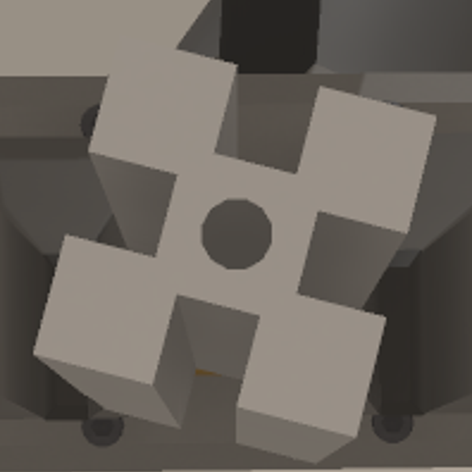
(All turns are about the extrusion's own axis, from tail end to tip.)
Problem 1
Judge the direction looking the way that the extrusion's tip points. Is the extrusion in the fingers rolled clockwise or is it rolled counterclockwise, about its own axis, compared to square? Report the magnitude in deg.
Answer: 15° counterclockwise

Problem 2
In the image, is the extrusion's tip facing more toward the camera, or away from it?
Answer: Toward

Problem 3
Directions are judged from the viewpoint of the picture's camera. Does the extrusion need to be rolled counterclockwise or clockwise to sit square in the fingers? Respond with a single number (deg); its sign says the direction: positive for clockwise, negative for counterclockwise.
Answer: -15

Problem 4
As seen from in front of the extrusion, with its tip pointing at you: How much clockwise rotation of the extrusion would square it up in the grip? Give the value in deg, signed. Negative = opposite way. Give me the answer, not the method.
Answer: -15

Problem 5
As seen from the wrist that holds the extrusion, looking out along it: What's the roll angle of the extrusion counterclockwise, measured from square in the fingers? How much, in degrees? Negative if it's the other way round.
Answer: 15
